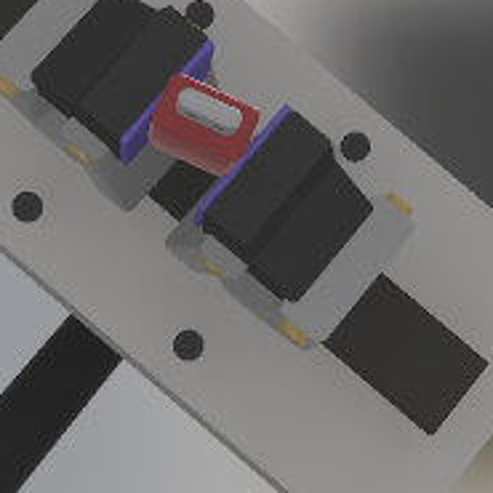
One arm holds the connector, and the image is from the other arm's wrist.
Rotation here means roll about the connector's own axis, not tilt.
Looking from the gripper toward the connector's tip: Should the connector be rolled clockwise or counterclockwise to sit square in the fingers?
Counterclockwise
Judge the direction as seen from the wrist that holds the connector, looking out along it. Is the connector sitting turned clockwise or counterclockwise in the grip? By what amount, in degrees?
Clockwise, 16°
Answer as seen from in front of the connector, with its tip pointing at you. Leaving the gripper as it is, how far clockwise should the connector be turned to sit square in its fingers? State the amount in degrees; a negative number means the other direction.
+16
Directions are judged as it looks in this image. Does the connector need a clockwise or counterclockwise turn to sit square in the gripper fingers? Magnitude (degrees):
Clockwise, 16°
